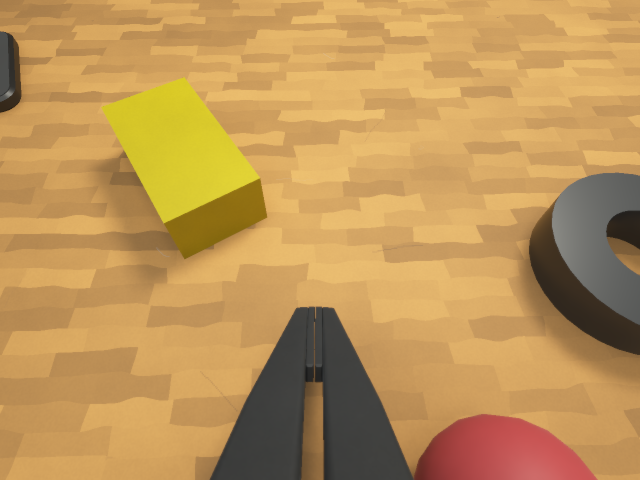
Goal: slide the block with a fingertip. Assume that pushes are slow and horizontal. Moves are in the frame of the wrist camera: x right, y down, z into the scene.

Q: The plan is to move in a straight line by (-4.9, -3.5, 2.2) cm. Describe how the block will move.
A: It slides, and turns clockwise by about 10° (seen from above).

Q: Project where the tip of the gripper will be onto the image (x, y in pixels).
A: (192, 213)

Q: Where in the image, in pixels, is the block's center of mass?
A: (184, 162)

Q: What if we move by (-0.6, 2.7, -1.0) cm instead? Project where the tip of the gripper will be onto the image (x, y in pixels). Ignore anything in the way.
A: (294, 404)

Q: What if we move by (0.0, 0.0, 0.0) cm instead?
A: (315, 313)

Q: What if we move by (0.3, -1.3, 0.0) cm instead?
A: (324, 274)

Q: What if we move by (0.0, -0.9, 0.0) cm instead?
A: (315, 288)

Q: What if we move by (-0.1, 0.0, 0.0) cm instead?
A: (313, 313)

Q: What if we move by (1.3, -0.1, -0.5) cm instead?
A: (354, 312)
